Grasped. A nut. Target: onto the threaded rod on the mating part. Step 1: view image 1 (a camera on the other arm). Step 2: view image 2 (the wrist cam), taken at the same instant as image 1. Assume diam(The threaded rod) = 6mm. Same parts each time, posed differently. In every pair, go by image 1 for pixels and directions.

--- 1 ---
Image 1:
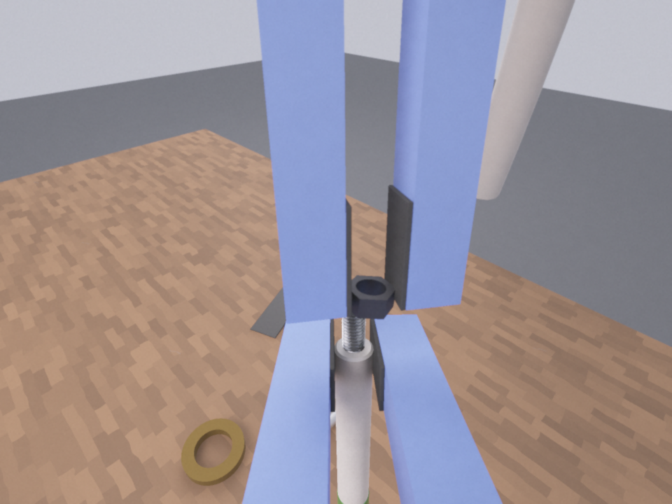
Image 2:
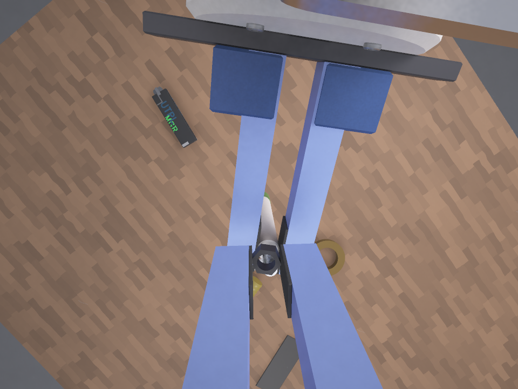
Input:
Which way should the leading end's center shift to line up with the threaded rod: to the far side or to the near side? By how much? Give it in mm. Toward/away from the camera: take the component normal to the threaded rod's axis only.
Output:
Far side, 7.2 mm
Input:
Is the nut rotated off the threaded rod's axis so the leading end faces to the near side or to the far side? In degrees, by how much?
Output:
Far side, 1 degree
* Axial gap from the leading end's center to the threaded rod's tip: 1.9 mm

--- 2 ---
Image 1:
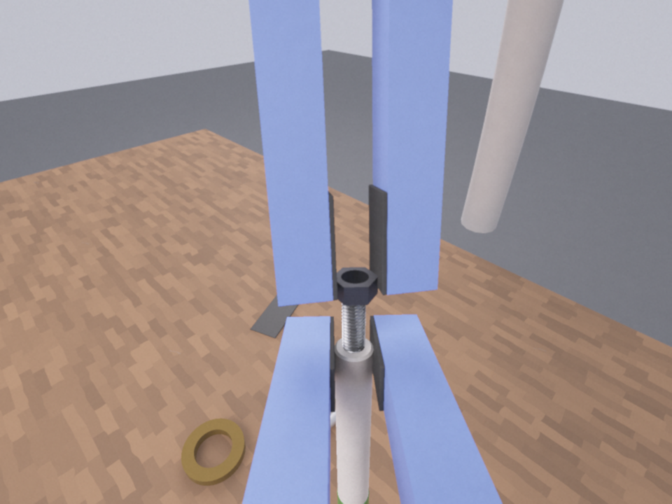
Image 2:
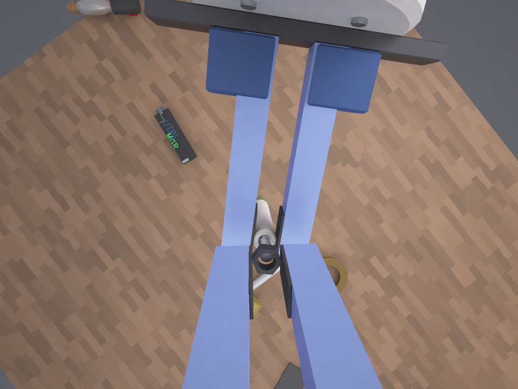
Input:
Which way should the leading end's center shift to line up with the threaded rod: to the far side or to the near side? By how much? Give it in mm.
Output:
Near side, 0.2 mm
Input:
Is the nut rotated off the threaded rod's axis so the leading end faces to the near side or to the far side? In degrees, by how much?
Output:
0 degrees
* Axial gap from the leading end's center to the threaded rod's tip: 0.2 mm

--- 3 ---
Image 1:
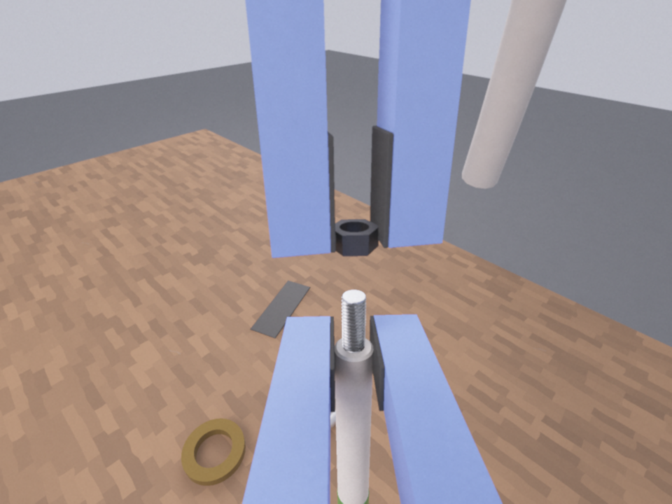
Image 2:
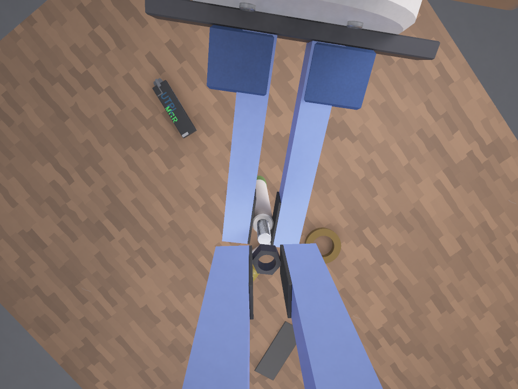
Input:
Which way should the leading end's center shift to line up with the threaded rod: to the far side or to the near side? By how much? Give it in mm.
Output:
0.0 mm
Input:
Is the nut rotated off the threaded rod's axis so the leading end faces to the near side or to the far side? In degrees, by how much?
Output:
0 degrees
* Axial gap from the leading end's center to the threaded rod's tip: 12.9 mm

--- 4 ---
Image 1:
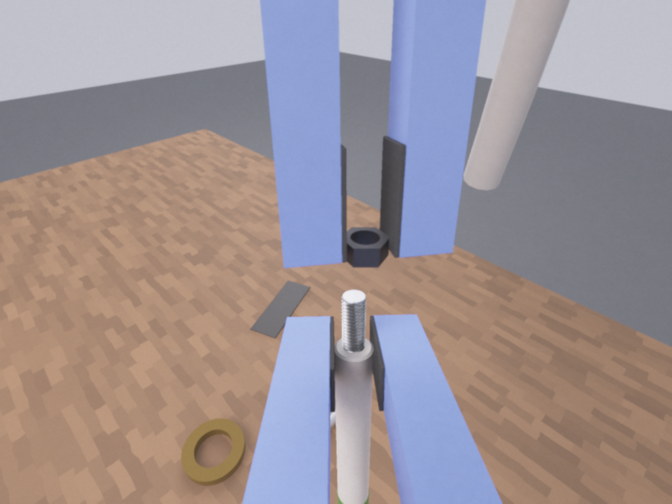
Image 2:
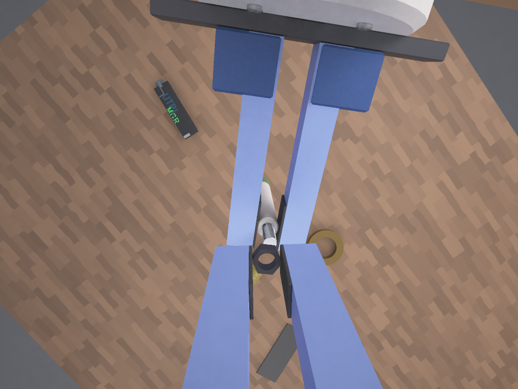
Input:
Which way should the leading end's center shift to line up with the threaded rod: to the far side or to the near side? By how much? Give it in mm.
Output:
Far side, 0.2 mm
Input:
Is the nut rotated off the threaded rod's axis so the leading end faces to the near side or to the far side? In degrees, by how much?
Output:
Far side, 6 degrees
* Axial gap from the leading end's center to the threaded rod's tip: 10.8 mm
